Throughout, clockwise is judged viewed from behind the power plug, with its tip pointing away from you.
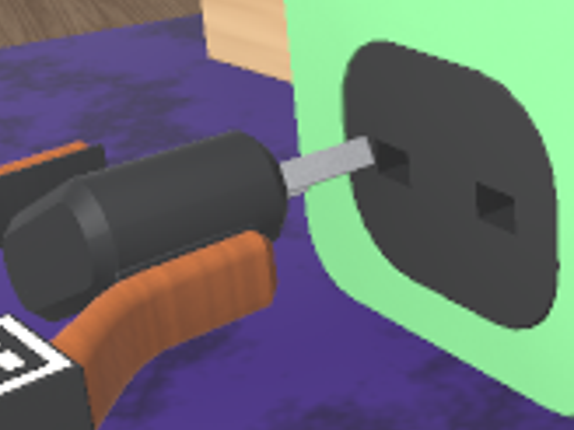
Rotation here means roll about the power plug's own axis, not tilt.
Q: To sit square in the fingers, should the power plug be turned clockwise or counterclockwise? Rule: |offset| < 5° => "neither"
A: Clockwise
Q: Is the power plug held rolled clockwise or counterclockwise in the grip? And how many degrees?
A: Counterclockwise, 28°
